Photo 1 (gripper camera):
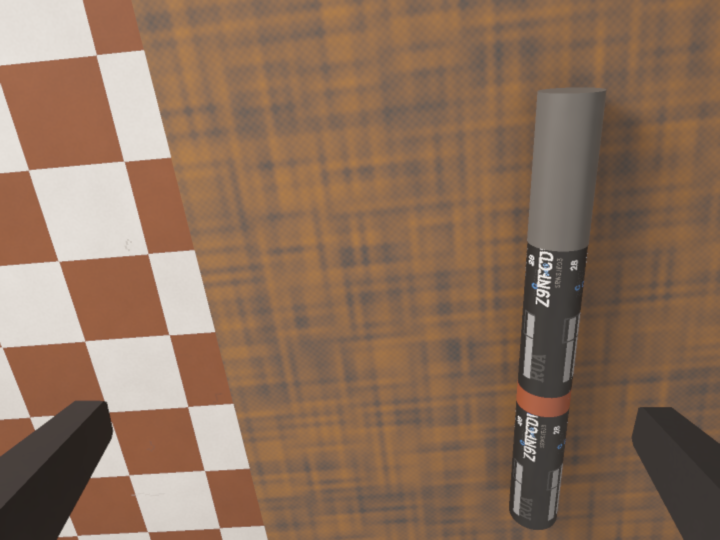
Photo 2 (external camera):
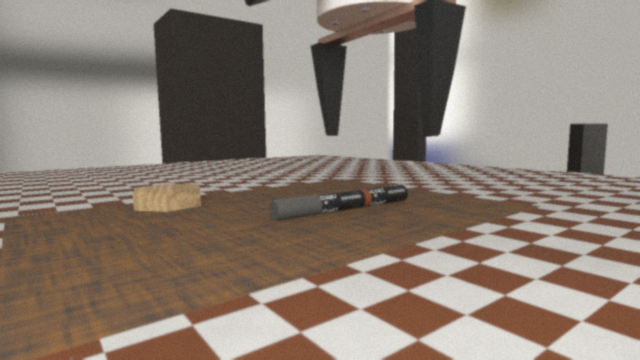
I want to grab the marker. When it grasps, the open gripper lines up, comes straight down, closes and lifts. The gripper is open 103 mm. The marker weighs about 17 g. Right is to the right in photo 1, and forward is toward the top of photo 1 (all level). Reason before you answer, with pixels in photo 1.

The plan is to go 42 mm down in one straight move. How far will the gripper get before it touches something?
Path of the gripper's tip: (370, 419) to (370, 319)
Height above the table: 65 mm to 23 mm
Nothing is in the way.
Answer: All the way
